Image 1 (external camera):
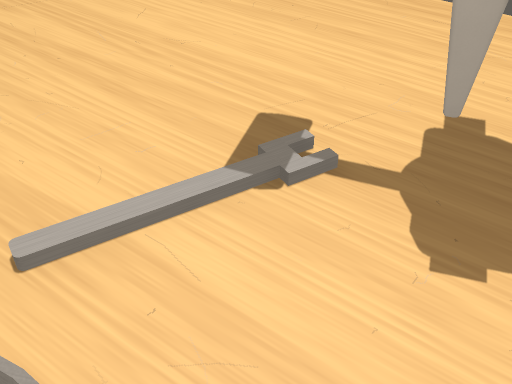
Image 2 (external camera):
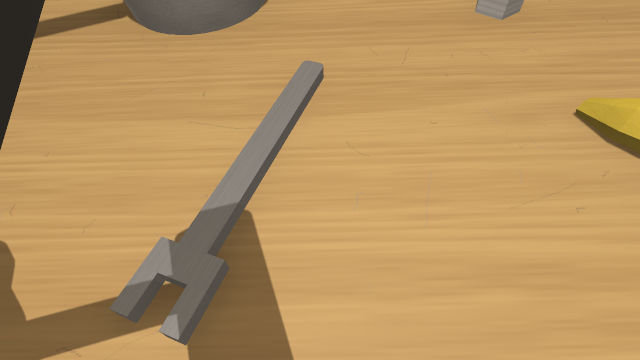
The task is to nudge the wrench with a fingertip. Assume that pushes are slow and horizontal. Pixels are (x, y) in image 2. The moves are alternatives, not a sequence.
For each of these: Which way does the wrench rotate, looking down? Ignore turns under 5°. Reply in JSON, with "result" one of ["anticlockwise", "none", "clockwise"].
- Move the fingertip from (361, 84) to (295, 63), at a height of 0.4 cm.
{"result": "anticlockwise"}
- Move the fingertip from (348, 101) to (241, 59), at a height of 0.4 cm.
{"result": "anticlockwise"}
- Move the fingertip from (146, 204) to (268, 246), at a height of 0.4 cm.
{"result": "anticlockwise"}
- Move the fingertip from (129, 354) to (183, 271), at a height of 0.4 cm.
{"result": "none"}
